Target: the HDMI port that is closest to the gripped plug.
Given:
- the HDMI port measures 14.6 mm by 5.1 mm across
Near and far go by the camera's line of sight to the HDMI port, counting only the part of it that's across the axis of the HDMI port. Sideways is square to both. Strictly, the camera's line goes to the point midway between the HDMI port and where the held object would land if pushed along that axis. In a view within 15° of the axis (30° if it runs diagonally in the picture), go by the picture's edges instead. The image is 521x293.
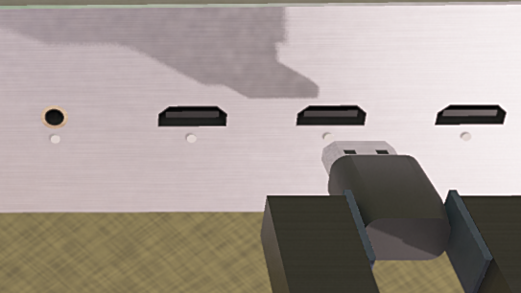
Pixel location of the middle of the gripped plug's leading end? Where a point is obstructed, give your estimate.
(357, 149)
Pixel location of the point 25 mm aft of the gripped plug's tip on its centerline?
(401, 231)
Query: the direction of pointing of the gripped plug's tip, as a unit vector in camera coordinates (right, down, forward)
[0.01, -0.46, 0.89]
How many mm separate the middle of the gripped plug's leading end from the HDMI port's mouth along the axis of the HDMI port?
11 mm
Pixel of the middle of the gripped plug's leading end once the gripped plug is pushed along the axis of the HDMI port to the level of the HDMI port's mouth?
(342, 119)
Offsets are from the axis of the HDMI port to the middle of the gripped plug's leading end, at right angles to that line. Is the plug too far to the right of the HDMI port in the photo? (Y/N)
Y
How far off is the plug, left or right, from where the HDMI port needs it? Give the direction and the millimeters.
1 mm right
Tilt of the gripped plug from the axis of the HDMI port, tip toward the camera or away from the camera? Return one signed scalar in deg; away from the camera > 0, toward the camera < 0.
0
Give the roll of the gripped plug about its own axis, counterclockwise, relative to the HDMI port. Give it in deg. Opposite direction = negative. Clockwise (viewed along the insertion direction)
0
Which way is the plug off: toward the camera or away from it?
Away from the camera, 2 mm.
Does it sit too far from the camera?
Yes.
